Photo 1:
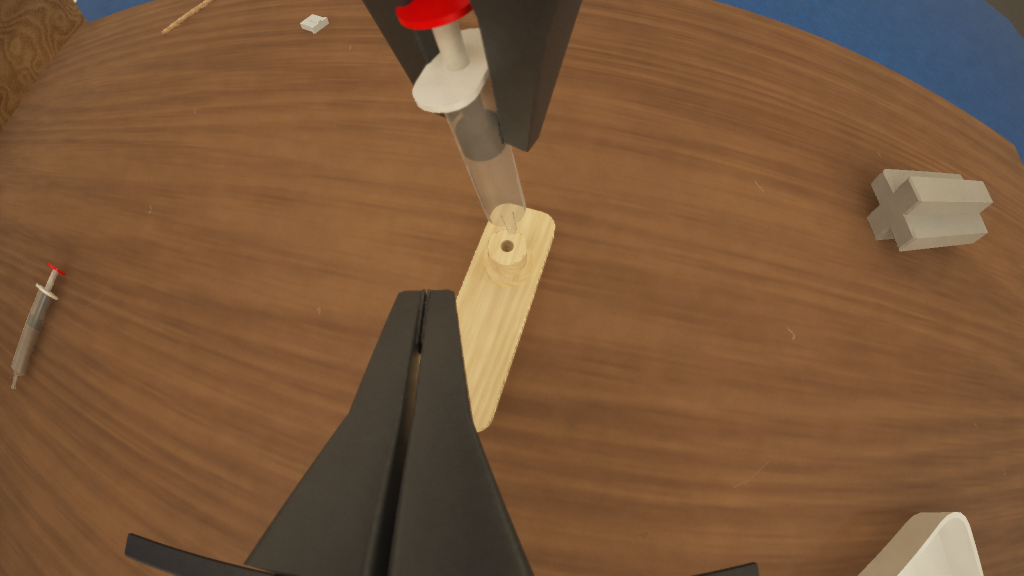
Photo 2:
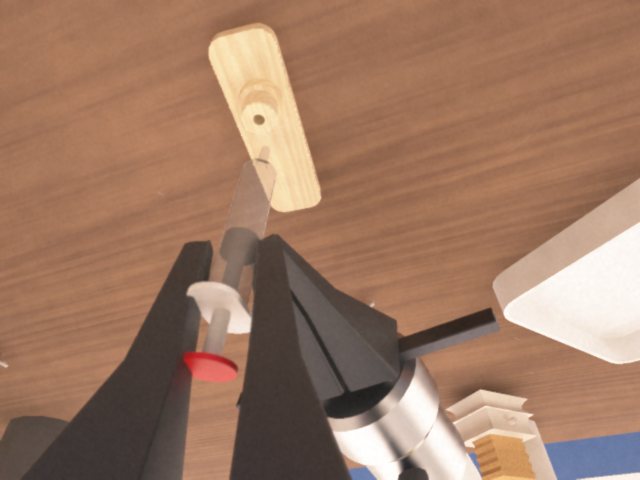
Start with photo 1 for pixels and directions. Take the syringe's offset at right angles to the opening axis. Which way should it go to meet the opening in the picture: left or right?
Left
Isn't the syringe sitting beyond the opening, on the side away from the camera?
No
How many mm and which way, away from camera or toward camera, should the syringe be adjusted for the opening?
3 mm away from the camera.
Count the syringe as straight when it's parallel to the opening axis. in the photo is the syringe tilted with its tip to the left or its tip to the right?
right
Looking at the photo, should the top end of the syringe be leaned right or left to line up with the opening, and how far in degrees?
Right, 8°
